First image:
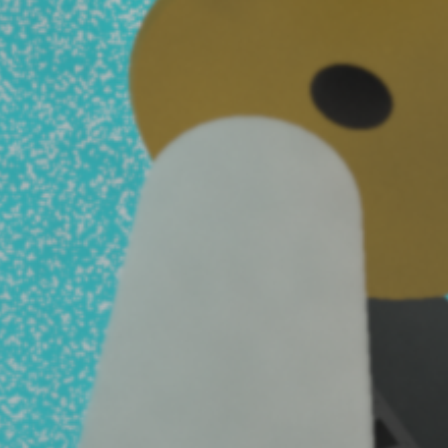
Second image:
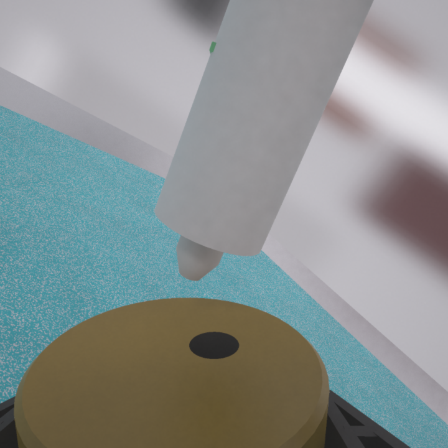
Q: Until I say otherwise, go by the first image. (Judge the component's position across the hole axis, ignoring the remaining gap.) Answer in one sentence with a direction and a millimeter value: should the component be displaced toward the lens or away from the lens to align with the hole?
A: It should be displaced 2.2 mm toward the lens.
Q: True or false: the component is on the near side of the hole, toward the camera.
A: False
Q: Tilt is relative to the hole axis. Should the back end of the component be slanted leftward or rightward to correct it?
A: It should be slanted leftward.
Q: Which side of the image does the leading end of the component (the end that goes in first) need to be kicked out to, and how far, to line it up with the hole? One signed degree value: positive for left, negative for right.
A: -11°
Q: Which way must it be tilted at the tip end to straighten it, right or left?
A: right
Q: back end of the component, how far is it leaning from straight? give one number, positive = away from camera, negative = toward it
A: -18°
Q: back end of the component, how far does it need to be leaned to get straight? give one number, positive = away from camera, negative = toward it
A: +18°
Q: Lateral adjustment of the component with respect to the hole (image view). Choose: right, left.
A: Right
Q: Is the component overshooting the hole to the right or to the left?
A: left
